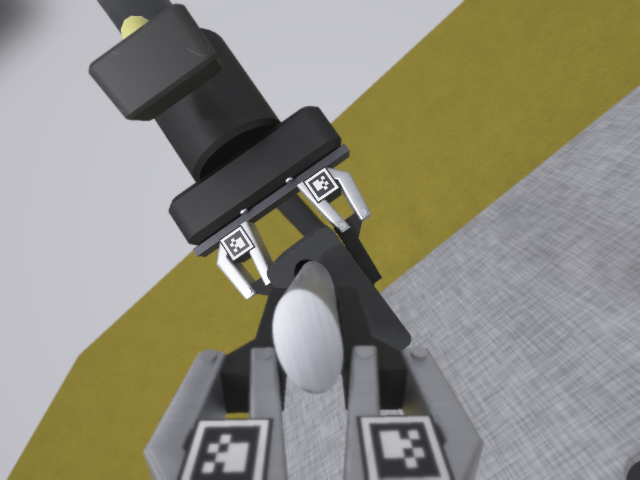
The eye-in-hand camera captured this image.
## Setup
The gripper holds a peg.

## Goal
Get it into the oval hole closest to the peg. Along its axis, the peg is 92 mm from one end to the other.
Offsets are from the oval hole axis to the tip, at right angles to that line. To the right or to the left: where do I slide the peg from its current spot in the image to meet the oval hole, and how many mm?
To the left, 1.2 mm
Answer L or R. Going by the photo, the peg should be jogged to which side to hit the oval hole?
L
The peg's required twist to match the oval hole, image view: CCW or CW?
CCW
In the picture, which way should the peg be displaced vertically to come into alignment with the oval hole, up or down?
Down
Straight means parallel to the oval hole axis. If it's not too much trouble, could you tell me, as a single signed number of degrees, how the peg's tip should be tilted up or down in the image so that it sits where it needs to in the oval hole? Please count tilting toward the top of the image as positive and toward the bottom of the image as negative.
+2°
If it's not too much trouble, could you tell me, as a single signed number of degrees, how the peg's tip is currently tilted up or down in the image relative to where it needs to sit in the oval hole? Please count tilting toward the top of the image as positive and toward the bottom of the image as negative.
-2°
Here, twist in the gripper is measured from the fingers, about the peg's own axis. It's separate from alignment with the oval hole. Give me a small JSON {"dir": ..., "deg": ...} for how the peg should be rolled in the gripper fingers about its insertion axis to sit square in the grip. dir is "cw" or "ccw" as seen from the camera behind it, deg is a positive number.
{"dir": "cw", "deg": 15}
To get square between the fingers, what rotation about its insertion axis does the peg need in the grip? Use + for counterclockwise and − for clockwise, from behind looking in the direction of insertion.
-15°
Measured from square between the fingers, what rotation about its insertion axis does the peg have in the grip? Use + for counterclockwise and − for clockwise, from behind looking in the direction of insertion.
15°
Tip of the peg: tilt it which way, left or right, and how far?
2° to the left
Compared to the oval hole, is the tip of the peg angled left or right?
Right.
